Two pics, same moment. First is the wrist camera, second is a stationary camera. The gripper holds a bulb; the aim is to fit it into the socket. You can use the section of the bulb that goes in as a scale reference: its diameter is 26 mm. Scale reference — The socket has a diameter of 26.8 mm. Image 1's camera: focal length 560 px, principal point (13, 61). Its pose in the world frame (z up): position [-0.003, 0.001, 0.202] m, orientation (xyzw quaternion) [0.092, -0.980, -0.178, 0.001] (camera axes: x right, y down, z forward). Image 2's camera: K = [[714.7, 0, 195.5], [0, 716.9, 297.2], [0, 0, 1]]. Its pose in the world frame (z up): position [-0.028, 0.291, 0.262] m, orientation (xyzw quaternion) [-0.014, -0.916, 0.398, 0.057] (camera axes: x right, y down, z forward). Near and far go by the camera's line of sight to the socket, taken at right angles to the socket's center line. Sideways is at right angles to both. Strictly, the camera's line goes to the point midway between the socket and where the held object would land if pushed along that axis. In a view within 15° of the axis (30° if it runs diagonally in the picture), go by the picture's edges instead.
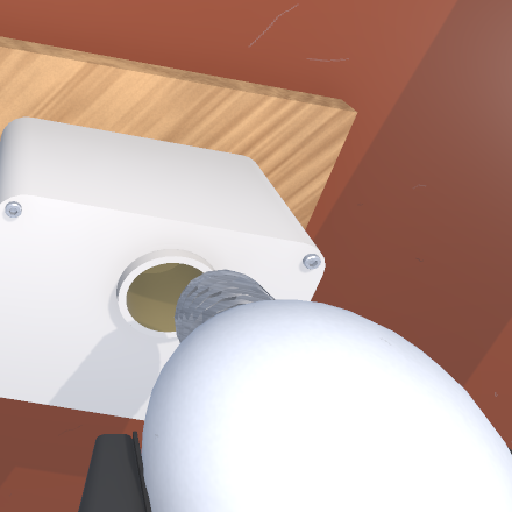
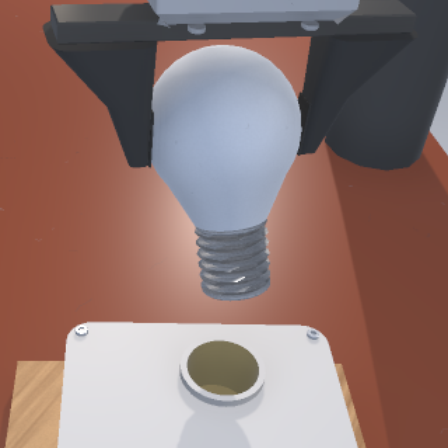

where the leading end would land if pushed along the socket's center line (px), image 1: (198, 255)
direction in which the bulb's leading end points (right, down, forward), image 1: [0.13, 0.01, 0.99]
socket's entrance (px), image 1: (170, 298)
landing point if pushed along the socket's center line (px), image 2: (228, 333)
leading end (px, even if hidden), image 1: (225, 318)
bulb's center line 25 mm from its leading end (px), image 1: (253, 370)
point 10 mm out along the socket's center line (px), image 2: (226, 348)

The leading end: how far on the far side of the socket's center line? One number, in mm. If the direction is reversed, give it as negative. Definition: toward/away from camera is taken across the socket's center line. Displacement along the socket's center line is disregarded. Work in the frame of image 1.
-13

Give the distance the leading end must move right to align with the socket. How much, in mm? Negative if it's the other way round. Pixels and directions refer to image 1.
-12

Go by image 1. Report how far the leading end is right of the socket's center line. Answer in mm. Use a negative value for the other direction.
+12
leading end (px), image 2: (236, 287)

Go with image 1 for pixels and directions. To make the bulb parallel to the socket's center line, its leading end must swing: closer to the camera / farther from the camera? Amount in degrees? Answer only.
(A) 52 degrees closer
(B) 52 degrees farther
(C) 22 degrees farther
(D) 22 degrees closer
D

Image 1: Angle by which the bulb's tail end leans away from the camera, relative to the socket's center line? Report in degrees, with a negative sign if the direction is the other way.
-22
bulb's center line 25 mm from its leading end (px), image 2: (230, 221)
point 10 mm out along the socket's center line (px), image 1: (178, 324)
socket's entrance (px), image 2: (223, 367)
